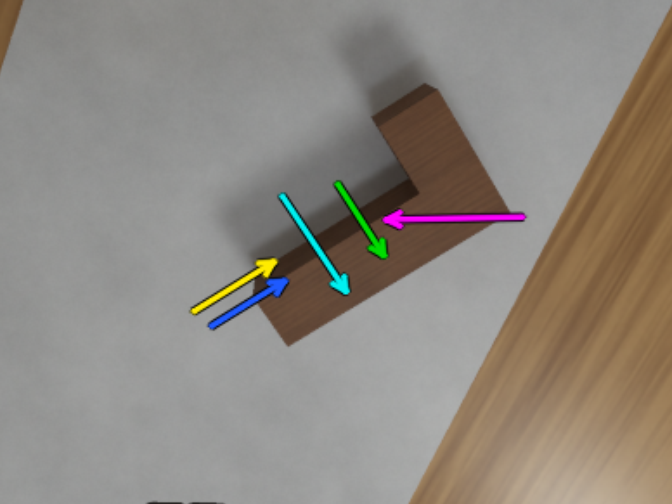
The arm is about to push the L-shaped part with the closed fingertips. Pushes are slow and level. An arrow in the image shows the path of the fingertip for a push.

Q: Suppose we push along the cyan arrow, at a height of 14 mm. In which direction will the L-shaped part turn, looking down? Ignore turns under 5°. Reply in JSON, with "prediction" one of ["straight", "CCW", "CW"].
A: {"prediction": "CCW"}

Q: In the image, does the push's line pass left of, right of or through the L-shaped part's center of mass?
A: Left of it

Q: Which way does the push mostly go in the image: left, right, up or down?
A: down

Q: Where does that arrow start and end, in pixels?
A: From (282, 195) to (346, 291)
